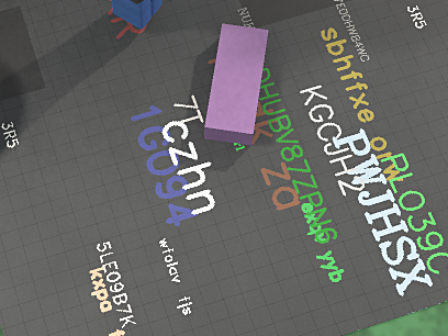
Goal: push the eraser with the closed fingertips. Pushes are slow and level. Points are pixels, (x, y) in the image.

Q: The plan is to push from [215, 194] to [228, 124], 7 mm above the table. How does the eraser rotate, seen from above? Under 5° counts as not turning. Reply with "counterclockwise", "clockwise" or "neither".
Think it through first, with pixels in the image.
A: In the image, it goes mostly up.
The center of mass is at [236, 83].
The push's line passes through the center of mass.
Pushing up, through the center of mass, slides it with almost no turn.
Answer: neither
